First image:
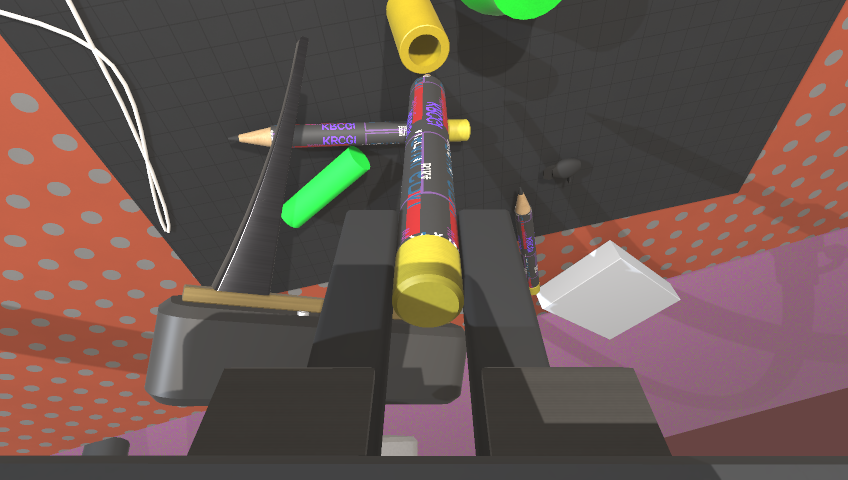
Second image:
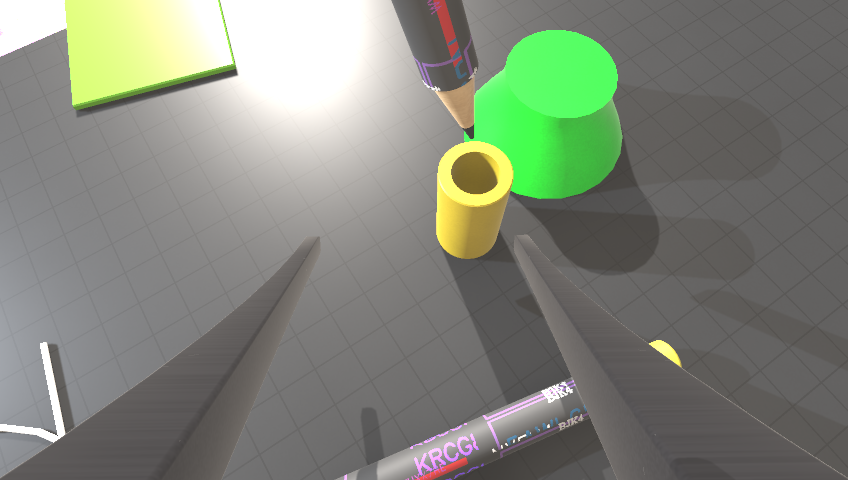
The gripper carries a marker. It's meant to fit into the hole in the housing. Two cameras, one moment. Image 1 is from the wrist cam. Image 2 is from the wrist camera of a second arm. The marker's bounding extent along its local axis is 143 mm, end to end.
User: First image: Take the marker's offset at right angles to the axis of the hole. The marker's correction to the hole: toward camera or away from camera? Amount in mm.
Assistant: Away from camera, 1 mm.

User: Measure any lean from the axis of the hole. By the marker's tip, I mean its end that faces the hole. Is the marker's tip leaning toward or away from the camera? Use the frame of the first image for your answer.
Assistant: It's leaning away from the camera.

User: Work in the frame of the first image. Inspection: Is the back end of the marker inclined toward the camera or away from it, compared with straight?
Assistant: The back end is inclined 16.6° toward the camera.

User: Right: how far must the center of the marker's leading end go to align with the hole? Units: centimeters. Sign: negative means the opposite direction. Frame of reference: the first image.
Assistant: 0.3

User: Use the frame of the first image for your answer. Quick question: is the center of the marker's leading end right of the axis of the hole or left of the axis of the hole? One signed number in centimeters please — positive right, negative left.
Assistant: -0.3

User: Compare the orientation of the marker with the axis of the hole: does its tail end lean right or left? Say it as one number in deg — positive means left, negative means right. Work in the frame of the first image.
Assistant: 5.8
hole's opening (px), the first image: [424, 50]
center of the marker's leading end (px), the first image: [427, 74]
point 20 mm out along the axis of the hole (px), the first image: [433, 73]
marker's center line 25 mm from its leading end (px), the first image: [427, 93]
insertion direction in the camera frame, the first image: [-0.19, -0.74, 0.64]
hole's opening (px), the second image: [475, 172]
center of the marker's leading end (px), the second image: [472, 137]
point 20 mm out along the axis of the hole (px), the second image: [481, 134]
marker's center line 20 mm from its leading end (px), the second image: [454, 83]
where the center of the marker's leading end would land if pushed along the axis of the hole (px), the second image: [467, 176]
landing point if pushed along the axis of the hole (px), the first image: [418, 51]
